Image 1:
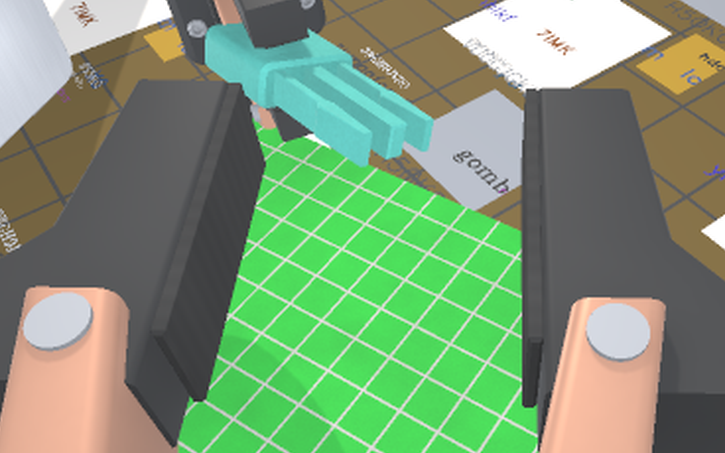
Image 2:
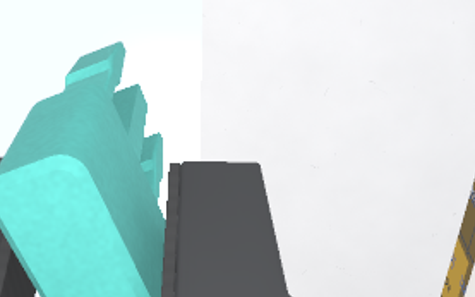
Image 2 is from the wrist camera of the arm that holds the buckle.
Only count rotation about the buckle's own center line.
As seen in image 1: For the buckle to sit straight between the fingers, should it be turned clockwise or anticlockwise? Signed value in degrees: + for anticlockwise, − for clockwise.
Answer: +22
